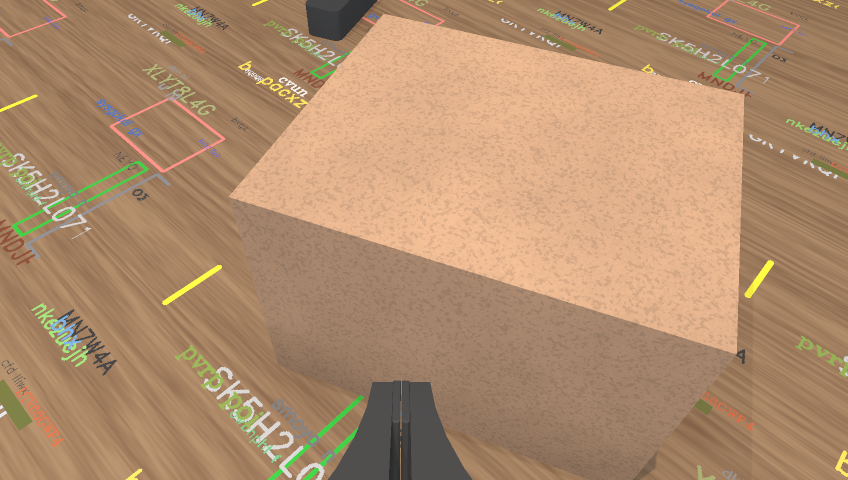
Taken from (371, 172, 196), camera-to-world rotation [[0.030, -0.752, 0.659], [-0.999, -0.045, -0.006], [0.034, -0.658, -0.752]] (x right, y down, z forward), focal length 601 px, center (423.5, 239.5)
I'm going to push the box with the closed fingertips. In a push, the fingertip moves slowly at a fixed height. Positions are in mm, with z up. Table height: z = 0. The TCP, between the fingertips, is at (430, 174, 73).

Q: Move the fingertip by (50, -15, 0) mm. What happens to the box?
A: It slides along with almost no turn.
